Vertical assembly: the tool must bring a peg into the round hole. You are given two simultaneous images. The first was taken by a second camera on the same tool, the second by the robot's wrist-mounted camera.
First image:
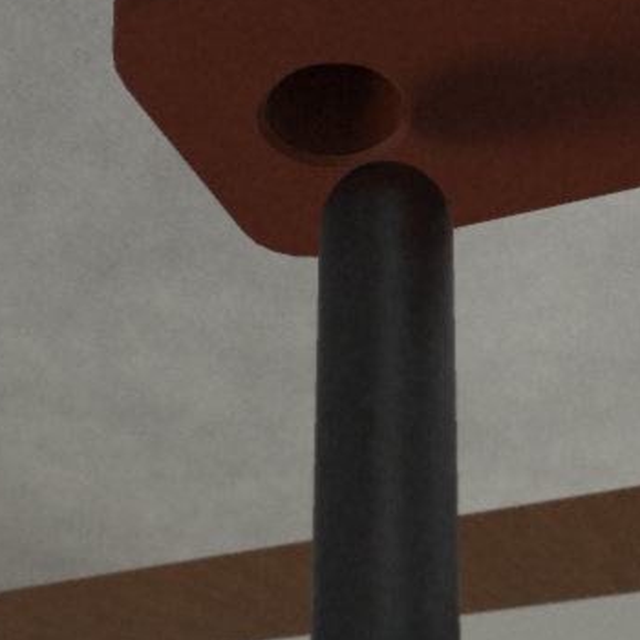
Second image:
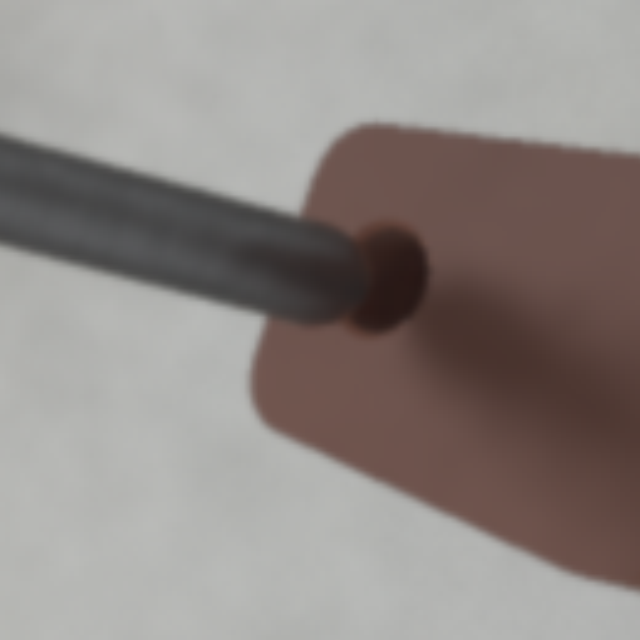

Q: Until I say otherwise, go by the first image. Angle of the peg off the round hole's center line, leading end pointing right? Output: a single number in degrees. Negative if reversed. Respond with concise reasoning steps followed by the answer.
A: Leading end at [386, 173]
20 mm back along its center line: [385, 486]
If it were straight, that would be at [404, 482]
The difference has a component of 18.7 px left
At about 18.05 px/mm, that's 18.7 / 18.05 = 1.0 mm
Its back end leans asin(1.0 / 20) = 3° that way, so its leading end points right
=> 3
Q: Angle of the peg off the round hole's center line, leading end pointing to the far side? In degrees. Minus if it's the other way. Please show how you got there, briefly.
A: Leading end at [386, 173]
20 mm back along its center line: [385, 486]
If it were straight, that would be at [404, 482]
The difference has a component of 3.5 px to the far side
At about 5.99 px/mm, that's 3.5 / 5.99 = 0.6 mm
Its back end leans asin(0.6 / 20) = 2° that way, so its leading end points to the near side
=> -2
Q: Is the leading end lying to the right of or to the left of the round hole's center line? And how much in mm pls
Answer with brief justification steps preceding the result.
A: Leading end at [386, 173], round hole at [334, 118]
Gap along the axis ≈ 4.1 mm
Pushed straight in, it lands at [383, 118]
Its miss has a component of 48.2 px right
Scale that way ≈ 16.12 px/mm
Offset = 48.2 / 16.12 = 3.0 mm
=> 3.0 mm right
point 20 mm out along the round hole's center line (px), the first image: [347, 416]
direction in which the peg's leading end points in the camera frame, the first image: [0.00, -0.96, 0.27]
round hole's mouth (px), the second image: [377, 278]
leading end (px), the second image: [355, 286]
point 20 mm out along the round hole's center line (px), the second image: [152, 214]
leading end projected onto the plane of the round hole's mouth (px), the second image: [401, 299]
